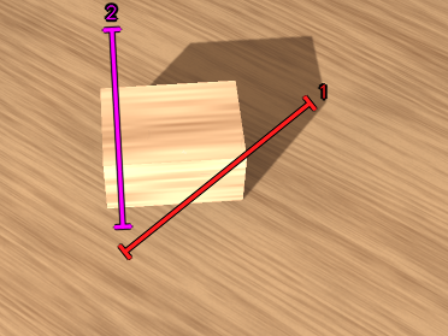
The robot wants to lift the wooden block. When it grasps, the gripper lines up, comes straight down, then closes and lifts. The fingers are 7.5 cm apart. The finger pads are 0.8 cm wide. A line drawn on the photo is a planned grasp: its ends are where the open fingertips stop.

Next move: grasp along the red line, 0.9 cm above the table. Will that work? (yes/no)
no
